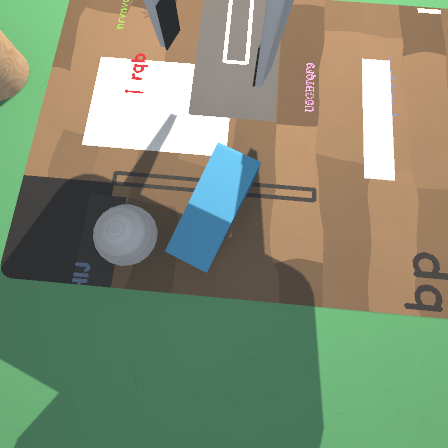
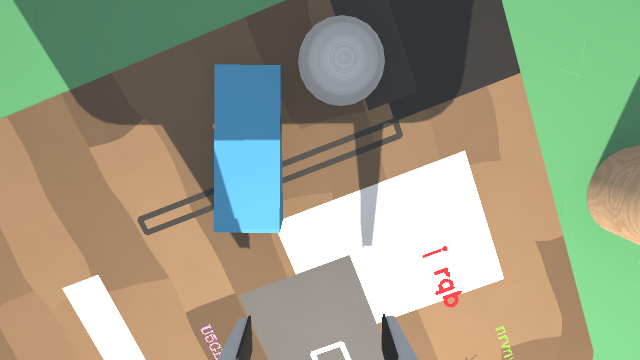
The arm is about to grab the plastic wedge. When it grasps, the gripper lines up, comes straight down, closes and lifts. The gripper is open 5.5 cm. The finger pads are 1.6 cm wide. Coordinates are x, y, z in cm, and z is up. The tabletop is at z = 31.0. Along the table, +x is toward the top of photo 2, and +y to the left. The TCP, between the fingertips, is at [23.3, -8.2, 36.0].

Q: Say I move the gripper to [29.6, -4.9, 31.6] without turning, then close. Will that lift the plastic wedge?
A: Yes.

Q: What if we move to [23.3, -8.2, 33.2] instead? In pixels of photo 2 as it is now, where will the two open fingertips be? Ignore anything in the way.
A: [261, 298] and [372, 296]

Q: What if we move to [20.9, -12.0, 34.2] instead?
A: [339, 353] and [453, 351]
